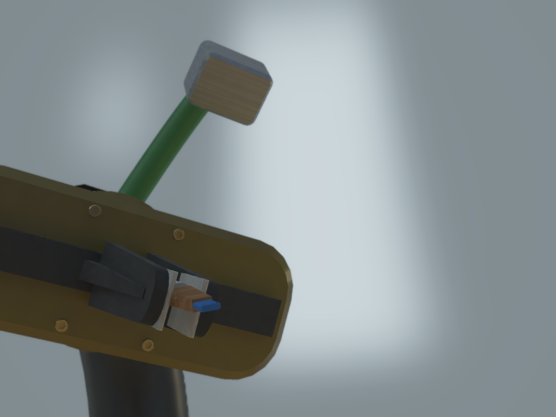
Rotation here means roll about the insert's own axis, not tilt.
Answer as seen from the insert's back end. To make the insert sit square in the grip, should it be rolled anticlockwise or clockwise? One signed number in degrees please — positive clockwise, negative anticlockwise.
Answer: -23.6
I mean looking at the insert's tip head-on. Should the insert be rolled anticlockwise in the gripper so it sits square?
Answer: no
